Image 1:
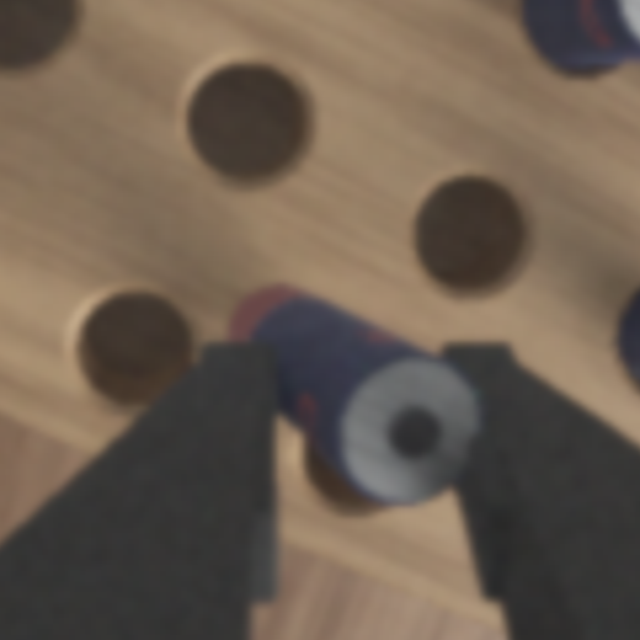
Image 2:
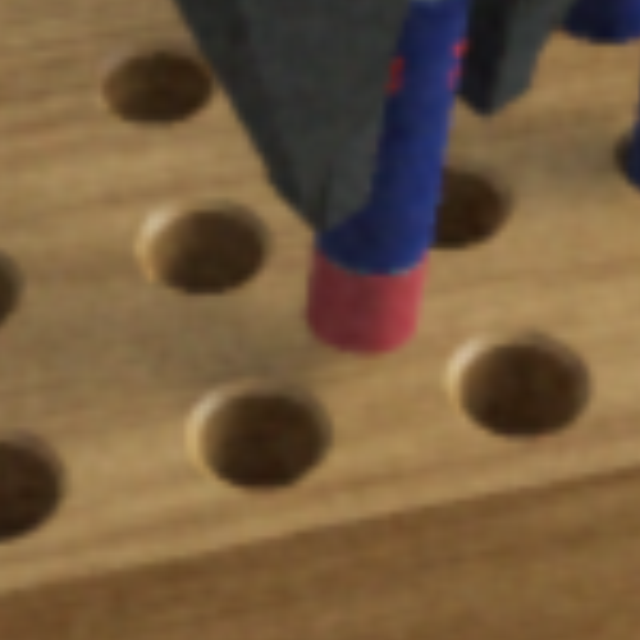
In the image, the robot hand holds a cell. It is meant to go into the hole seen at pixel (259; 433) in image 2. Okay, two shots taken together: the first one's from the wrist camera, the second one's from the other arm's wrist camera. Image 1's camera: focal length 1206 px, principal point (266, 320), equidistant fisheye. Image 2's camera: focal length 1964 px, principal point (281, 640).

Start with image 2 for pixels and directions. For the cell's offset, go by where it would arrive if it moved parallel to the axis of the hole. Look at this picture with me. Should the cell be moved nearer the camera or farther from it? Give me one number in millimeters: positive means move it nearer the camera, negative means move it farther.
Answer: +13.8 mm

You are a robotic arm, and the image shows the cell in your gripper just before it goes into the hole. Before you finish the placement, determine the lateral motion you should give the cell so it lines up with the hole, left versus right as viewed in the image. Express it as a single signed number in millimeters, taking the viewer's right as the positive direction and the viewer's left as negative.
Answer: -13.0 mm

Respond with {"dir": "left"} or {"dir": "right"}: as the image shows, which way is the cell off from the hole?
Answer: {"dir": "right"}

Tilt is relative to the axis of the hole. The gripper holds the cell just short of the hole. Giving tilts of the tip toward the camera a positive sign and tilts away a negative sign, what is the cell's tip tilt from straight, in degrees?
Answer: +6°

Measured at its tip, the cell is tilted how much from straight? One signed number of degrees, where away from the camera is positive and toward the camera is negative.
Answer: -6°

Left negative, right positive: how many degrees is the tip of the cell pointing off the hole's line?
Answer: -5°
